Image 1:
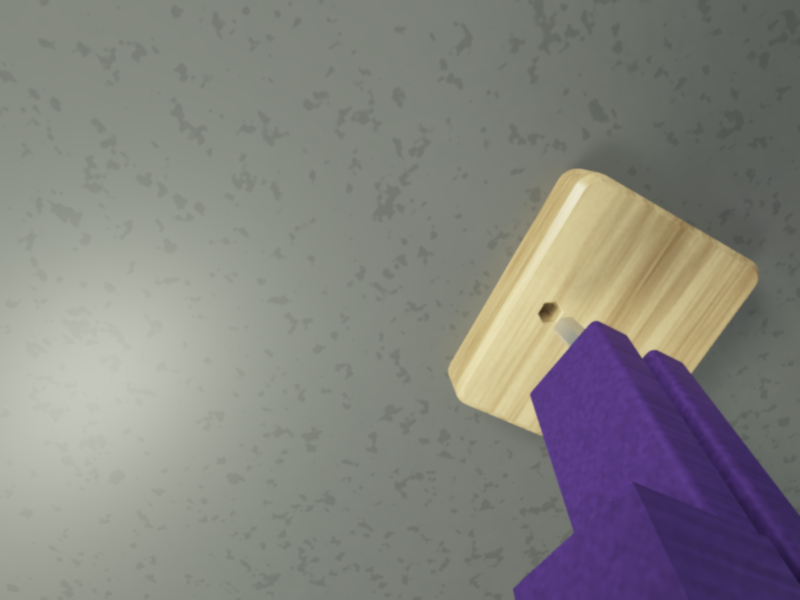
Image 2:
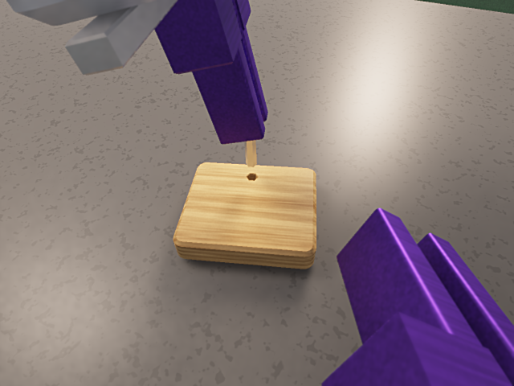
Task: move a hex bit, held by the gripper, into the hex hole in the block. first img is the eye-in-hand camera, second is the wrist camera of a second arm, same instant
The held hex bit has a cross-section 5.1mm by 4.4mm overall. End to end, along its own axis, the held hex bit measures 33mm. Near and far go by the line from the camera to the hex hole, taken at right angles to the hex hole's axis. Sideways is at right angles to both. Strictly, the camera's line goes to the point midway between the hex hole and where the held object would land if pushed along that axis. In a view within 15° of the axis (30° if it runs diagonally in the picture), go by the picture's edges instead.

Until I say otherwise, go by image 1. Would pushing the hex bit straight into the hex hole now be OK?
Yes. It's lined up and straight, so push it straight in.
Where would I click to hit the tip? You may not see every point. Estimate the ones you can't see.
(564, 326)
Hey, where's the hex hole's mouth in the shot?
(550, 312)
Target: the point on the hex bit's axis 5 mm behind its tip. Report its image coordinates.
(574, 335)
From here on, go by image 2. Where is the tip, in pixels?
(251, 164)
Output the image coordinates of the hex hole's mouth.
(252, 176)
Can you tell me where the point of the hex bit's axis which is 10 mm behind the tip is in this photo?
(250, 147)
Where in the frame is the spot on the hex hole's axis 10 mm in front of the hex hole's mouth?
(251, 161)
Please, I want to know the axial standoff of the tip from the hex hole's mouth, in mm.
8 mm
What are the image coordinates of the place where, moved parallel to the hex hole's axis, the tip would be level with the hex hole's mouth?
(252, 176)
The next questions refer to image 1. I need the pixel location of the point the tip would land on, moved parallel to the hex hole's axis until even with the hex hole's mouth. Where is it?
(550, 312)
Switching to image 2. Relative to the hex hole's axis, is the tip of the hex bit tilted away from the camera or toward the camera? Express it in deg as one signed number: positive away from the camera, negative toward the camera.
0
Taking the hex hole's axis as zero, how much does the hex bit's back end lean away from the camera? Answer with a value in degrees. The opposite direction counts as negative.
0
